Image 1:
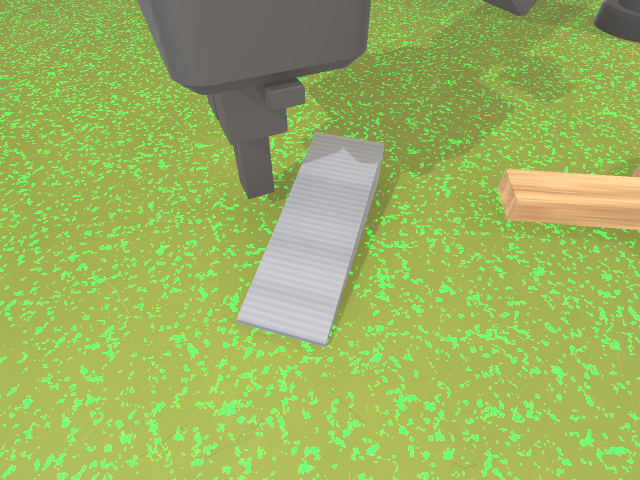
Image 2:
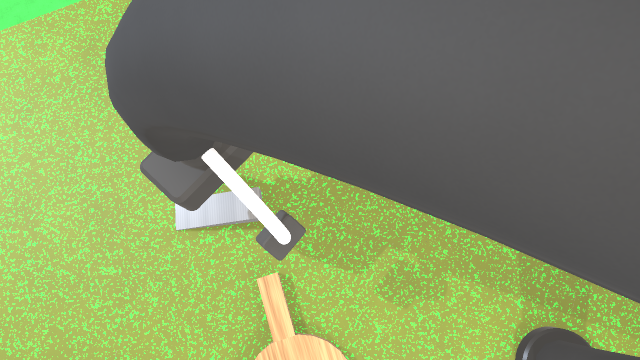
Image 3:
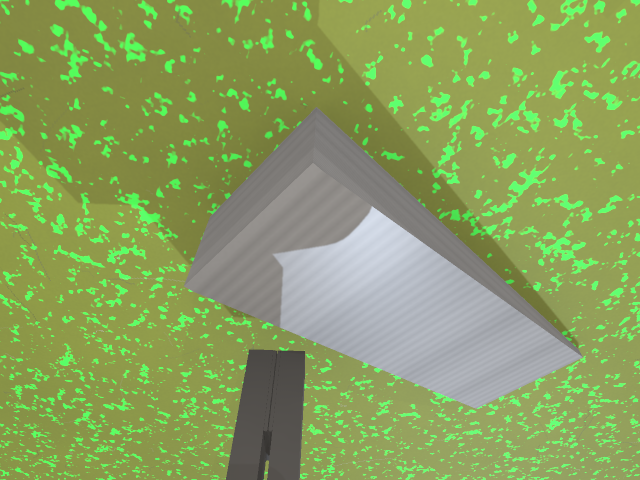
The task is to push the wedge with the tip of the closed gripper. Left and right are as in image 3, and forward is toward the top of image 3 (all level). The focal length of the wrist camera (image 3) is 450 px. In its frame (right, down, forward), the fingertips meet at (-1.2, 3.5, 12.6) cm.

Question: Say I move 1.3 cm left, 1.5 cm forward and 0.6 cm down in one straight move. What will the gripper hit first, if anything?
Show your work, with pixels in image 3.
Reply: Path of the gripper's tip: (277, 366) to (227, 313)
Height above the table: 1.2 cm to 0.7 cm
Nothing is in the way.
Answer: Nothing

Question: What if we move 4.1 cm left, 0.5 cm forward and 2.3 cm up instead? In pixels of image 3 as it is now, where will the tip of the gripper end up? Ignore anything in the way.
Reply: (90, 431)

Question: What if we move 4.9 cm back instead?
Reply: (285, 455)

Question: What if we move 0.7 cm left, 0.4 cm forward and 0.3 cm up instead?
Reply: (248, 365)
